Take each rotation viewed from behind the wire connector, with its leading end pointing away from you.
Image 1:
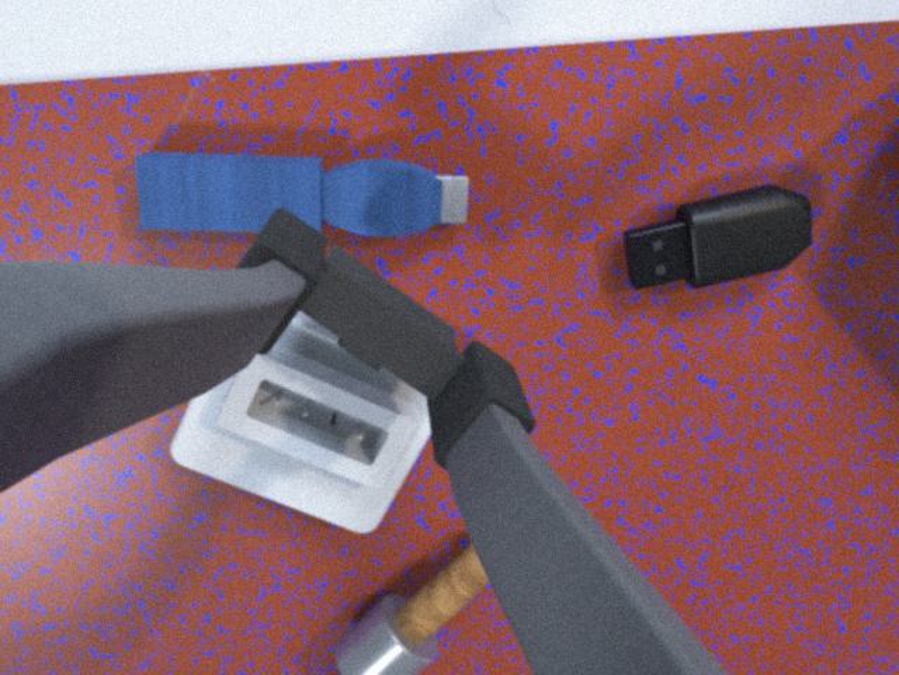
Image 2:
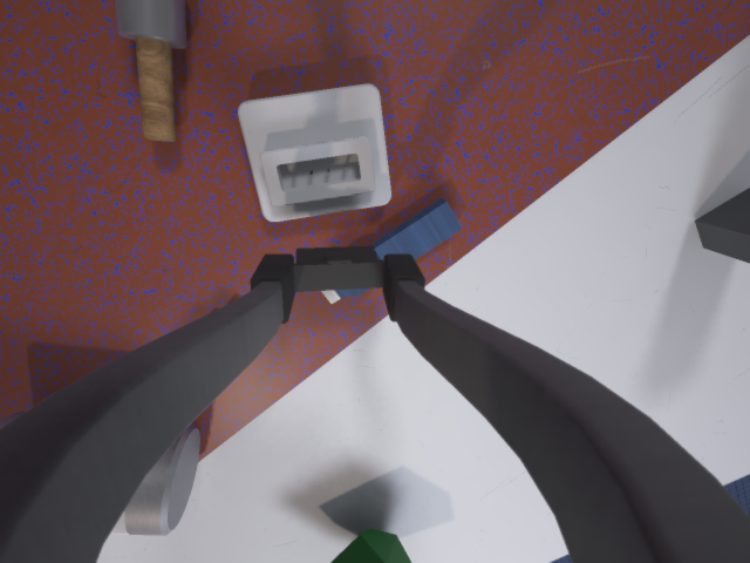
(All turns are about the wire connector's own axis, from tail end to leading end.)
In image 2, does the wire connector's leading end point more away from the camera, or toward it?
Away
